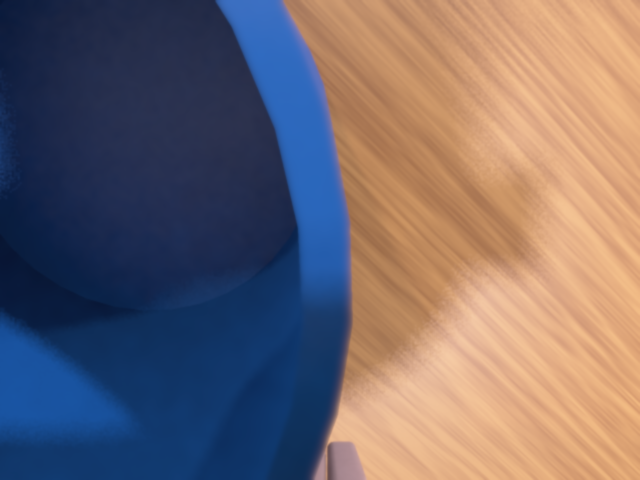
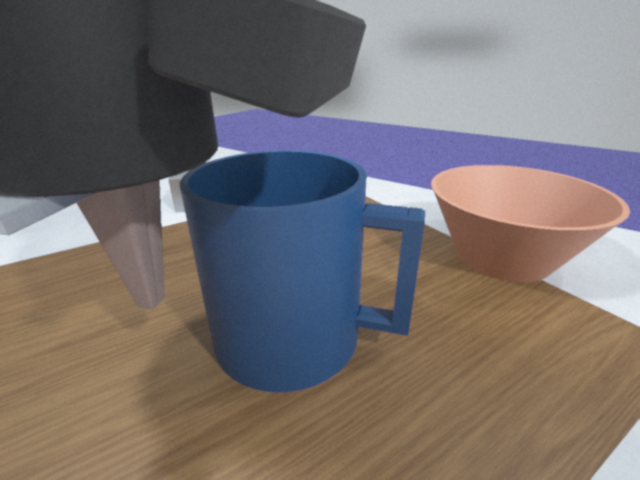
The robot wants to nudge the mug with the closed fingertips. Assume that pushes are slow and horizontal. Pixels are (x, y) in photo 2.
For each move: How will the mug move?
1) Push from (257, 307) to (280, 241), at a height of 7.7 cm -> It slides along with almost no turn.
